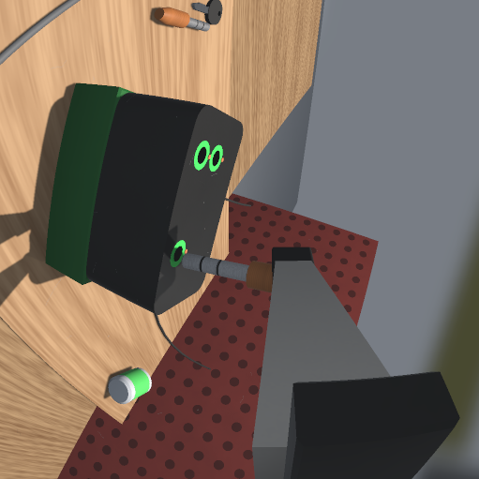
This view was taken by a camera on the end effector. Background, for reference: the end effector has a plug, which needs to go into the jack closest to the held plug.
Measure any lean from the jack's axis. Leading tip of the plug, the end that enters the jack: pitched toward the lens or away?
Away

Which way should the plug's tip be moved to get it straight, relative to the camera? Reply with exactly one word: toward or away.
toward

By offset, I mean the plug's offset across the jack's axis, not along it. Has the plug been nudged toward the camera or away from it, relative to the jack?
Away from it

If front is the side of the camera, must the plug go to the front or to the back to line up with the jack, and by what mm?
To the front, 4 mm.
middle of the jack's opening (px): (178, 253)
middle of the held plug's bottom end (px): (184, 260)
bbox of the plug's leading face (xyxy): [181, 254, 187, 265]
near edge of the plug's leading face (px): (181, 259)
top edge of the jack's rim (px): (181, 245)
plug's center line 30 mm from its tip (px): (251, 274)
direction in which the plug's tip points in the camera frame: [-0.94, -0.16, 0.29]
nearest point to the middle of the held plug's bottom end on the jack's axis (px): (182, 255)
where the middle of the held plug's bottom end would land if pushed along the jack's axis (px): (180, 258)
